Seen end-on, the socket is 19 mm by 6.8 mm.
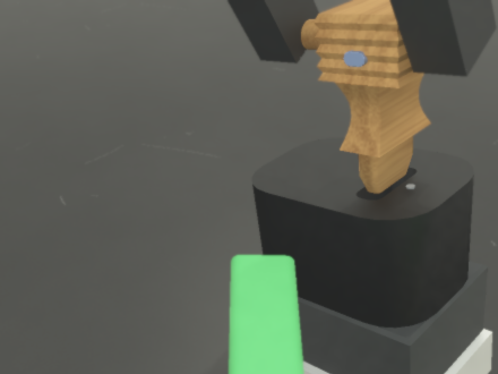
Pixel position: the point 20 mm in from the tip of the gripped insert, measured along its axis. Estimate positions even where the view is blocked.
(385, 98)

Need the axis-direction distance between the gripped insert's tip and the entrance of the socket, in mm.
0

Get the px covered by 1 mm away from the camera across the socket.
1.8

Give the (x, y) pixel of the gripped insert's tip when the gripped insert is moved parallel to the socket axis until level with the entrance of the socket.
(387, 182)

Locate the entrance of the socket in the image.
(387, 182)

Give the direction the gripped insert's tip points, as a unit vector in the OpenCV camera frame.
[0.15, 0.84, 0.53]

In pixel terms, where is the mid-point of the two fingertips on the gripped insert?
(367, 52)

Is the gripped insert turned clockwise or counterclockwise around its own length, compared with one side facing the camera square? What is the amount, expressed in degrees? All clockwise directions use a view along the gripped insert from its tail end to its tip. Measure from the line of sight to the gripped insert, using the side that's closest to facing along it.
32.9° clockwise

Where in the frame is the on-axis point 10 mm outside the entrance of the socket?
(386, 142)

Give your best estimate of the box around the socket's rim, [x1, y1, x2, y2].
[351, 164, 421, 202]

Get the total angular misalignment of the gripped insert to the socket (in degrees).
0.0
